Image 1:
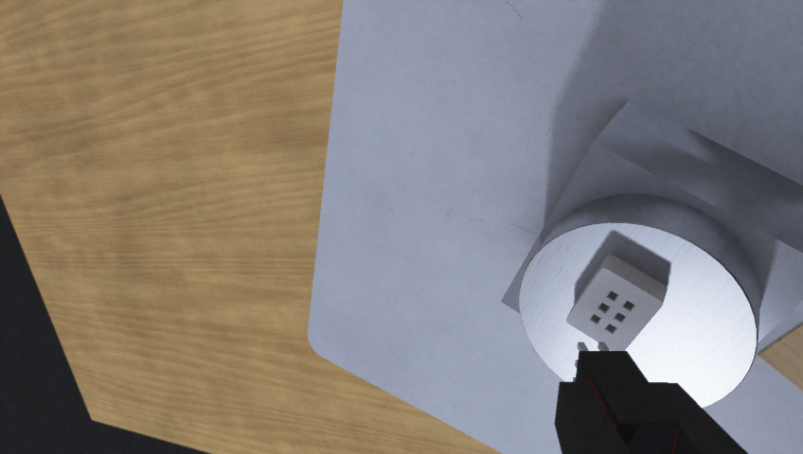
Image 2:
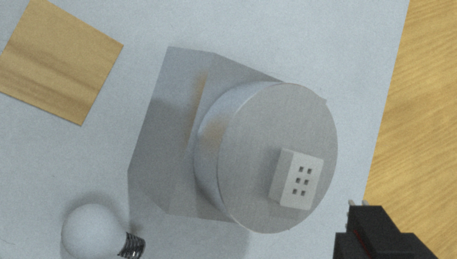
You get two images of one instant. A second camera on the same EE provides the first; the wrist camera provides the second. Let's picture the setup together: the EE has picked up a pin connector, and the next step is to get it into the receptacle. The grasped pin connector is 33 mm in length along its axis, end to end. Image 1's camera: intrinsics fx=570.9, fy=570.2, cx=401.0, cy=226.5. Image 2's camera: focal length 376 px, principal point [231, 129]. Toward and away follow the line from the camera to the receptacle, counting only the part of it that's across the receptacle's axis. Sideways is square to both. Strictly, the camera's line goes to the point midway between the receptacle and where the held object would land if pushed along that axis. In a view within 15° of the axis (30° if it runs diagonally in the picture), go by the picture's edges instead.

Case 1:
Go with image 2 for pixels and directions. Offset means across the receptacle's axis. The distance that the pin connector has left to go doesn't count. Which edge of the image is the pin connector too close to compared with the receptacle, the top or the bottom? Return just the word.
bottom
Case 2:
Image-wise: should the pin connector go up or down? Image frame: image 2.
Up
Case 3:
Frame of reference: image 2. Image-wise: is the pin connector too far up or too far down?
Too far down
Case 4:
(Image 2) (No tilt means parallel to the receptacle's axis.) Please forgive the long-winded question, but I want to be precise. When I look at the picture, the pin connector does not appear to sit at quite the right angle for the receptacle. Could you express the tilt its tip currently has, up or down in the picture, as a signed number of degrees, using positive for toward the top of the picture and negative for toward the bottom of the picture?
+22°
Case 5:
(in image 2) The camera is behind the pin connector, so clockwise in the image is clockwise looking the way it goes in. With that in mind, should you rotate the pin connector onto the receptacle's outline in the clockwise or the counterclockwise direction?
Rotate it in the clockwise direction.
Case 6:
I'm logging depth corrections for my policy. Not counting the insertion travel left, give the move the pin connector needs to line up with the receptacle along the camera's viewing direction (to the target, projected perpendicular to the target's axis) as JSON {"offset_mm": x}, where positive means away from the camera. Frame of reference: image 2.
{"offset_mm": -1.7}
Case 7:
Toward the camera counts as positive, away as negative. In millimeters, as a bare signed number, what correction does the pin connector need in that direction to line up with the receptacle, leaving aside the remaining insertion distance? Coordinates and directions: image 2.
1.7
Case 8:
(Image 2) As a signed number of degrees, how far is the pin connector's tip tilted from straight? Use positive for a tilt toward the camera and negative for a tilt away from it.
-24°
